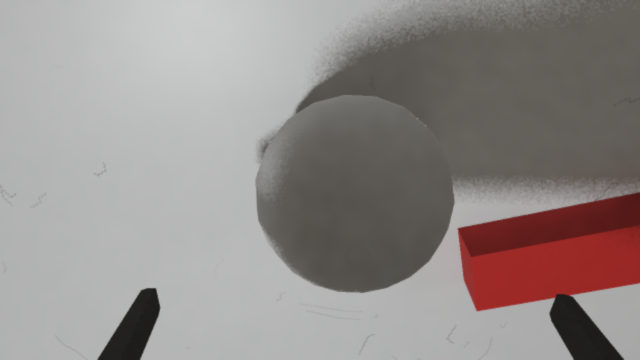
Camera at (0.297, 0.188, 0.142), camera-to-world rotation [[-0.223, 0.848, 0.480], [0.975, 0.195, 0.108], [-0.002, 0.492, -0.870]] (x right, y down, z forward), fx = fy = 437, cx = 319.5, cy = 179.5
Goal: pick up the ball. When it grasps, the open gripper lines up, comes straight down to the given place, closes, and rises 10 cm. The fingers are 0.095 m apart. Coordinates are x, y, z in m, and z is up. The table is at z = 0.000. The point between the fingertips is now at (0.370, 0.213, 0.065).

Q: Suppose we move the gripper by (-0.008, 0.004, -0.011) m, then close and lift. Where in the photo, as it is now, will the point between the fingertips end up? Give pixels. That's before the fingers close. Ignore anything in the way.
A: (376, 250)

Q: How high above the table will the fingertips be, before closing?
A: 0.054 m

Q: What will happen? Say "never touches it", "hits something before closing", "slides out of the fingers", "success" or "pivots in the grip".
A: slides out of the fingers

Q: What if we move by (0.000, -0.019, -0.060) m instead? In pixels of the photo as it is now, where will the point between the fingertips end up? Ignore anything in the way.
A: (293, 168)

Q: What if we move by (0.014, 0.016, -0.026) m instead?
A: (388, 279)

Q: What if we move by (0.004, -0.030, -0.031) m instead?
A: (247, 219)

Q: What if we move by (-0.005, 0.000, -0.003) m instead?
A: (360, 276)

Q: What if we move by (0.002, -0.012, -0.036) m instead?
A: (309, 214)
